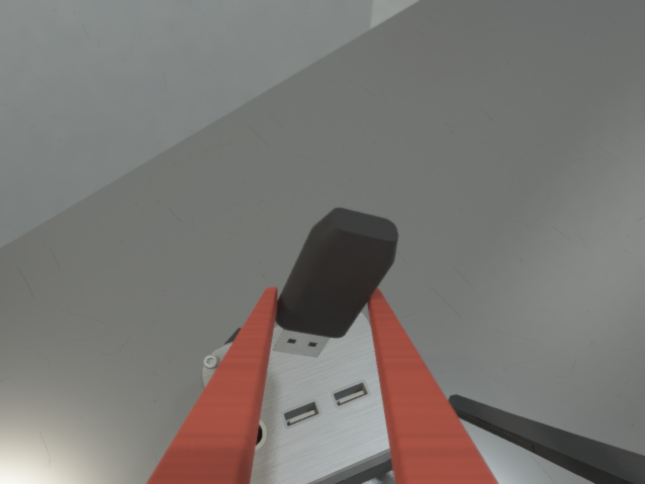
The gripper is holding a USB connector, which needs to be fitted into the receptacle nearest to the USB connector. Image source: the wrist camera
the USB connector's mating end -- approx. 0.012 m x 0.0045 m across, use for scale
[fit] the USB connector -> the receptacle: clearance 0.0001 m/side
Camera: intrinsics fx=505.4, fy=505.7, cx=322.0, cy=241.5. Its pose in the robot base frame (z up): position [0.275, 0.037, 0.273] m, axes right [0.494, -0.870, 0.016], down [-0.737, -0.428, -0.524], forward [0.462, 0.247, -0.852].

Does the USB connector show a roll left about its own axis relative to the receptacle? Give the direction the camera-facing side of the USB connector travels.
yes
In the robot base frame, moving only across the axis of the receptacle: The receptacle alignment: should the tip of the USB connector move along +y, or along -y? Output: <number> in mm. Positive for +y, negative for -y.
-0.8
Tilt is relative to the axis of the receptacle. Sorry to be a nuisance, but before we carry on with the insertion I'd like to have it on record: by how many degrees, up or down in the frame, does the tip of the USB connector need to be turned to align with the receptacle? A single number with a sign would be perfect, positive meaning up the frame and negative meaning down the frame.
+13°
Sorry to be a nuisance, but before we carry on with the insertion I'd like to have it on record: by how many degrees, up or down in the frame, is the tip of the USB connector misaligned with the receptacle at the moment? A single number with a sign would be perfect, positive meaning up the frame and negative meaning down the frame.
-13°
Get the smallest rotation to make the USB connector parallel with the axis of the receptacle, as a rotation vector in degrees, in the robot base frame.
[-10, -20, 0]
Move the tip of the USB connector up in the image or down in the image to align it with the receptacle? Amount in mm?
down, 1.0 mm
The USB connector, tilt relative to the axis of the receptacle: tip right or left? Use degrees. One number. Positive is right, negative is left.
-19
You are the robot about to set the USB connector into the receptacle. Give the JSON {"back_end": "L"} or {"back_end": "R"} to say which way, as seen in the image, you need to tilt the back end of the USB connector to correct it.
{"back_end": "L"}
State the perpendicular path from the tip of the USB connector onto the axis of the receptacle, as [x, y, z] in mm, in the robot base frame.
[-0.8, -0.8, 0.0]
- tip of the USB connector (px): (295, 347)
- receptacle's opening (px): (301, 413)
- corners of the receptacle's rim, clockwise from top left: (283, 413), (314, 401), (319, 413), (287, 426)
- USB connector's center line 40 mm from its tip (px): (355, 242)
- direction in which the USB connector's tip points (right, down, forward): [-0.34, 0.66, 0.67]
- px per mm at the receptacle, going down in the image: 2.8
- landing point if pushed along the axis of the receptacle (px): (300, 410)
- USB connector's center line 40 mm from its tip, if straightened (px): (288, 272)
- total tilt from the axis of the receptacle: 23°
